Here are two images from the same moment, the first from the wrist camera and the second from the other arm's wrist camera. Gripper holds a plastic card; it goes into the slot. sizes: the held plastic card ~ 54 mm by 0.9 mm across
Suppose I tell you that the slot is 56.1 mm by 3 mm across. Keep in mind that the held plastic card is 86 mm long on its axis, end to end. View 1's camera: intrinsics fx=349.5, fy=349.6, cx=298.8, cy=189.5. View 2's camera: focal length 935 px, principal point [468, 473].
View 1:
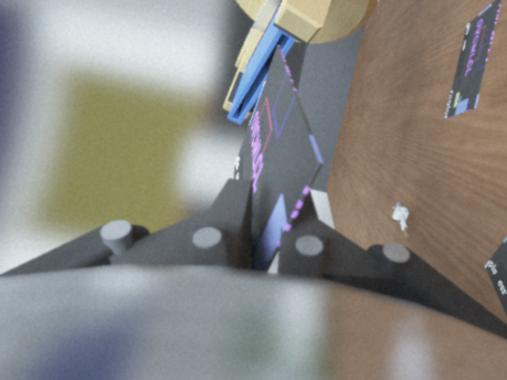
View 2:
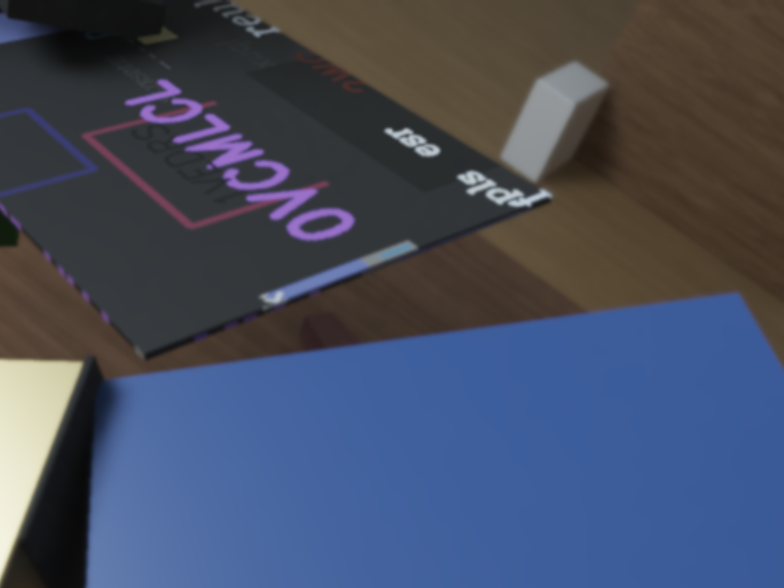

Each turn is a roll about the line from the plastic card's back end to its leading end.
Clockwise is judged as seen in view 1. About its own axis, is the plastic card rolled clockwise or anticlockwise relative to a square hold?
Clockwise

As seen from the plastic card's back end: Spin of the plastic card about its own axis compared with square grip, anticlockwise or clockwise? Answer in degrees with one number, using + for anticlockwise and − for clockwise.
-17
